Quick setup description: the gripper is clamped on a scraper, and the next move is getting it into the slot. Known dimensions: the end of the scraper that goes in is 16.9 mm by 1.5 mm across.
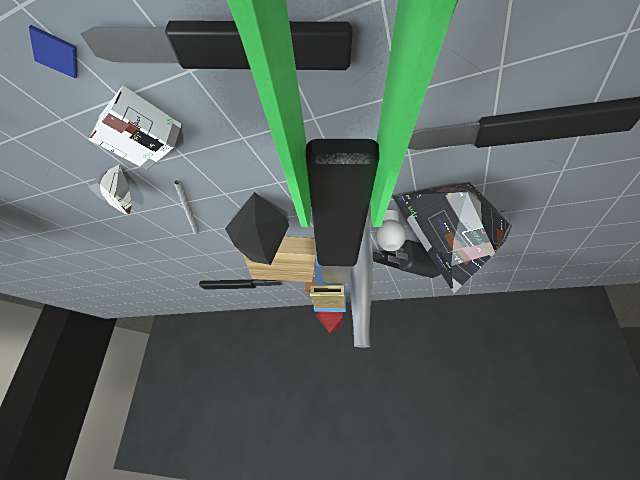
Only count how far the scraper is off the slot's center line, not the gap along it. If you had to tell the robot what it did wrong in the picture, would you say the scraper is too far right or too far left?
I'd say it's too far right.
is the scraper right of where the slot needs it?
yes
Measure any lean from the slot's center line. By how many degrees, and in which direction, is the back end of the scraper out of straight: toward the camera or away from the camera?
3°, toward the camera
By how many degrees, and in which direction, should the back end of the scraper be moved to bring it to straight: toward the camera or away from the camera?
3°, away from the camera
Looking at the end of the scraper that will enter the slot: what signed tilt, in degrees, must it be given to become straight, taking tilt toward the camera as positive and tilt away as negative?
3°
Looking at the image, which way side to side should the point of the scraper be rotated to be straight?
Right
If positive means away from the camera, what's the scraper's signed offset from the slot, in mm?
+4 mm
